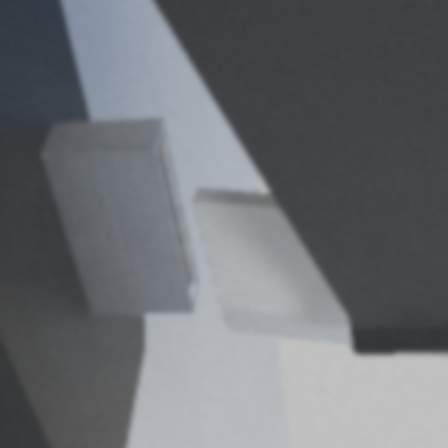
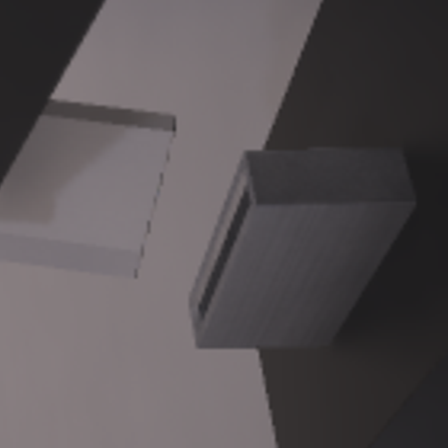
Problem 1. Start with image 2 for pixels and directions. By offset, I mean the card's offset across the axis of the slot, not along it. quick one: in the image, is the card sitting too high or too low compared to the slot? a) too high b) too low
a

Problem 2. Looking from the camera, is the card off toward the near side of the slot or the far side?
Far side

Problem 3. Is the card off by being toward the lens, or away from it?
Away from the lens, 4.3 mm.

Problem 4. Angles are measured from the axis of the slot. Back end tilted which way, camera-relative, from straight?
Away from the camera.

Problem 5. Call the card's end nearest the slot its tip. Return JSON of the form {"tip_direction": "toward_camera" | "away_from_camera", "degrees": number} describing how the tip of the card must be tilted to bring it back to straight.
{"tip_direction": "away_from_camera", "degrees": 5}

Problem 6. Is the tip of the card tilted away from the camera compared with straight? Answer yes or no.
no

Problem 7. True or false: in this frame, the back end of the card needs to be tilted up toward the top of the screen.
False
